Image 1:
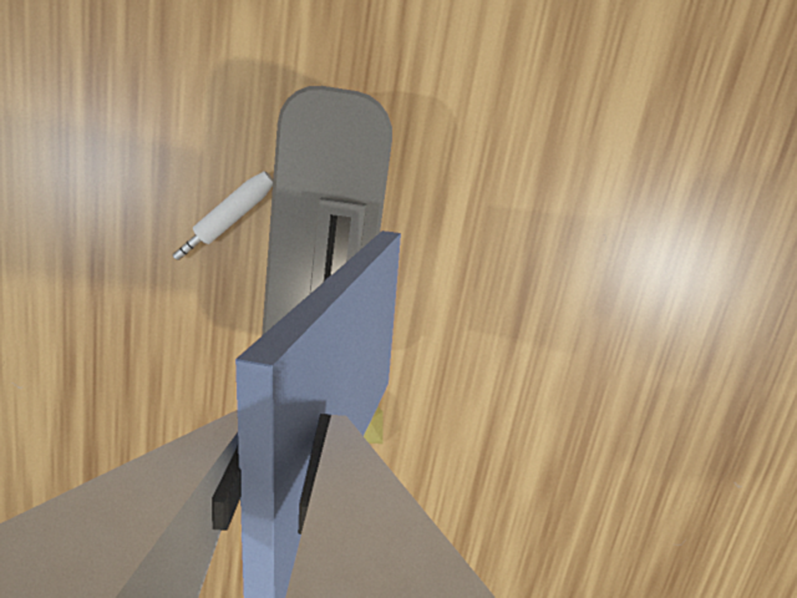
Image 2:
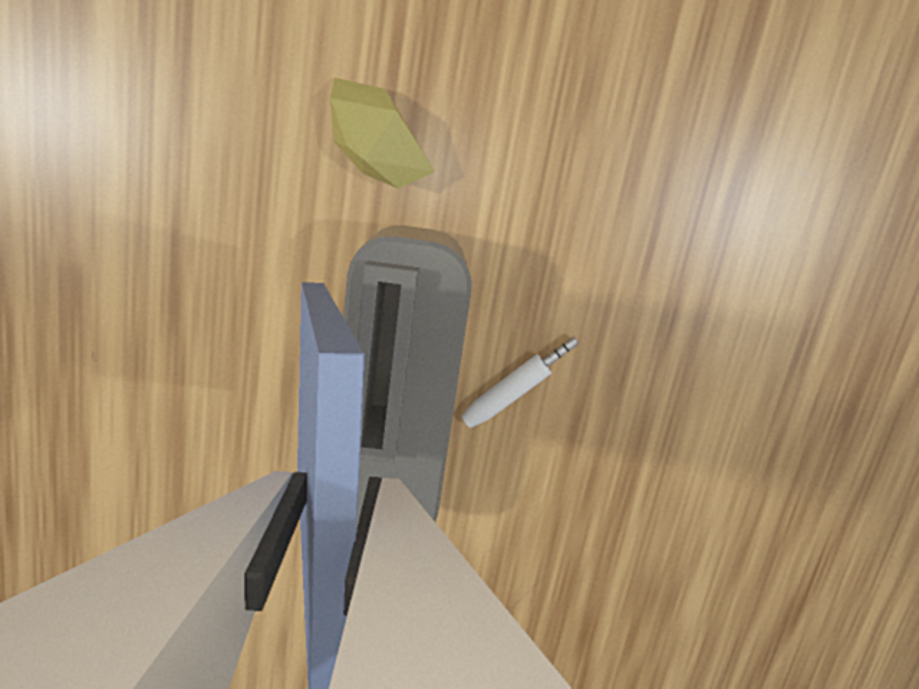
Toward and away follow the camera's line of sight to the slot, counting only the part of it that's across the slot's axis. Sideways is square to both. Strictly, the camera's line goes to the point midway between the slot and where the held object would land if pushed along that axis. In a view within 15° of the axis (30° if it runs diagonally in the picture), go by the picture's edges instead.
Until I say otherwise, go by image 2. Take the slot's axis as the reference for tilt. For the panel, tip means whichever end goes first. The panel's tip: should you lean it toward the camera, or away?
toward

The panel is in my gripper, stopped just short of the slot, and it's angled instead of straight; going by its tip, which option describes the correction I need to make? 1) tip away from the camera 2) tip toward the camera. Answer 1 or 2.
2

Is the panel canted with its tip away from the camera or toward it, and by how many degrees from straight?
Tip away from the camera, 9.6°

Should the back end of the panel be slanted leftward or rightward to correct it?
It should be slanted leftward.

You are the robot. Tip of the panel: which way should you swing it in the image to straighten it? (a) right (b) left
a

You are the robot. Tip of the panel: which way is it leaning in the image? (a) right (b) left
b

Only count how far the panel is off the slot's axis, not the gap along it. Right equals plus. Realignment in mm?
16.1 mm

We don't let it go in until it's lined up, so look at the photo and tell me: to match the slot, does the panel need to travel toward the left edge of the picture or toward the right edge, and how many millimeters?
Toward the right edge, 16.1 mm

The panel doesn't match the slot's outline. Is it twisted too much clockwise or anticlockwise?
anticlockwise

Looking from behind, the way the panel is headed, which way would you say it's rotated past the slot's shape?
Counterclockwise.

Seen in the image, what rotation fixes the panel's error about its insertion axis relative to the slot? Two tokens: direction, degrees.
clockwise 3.1
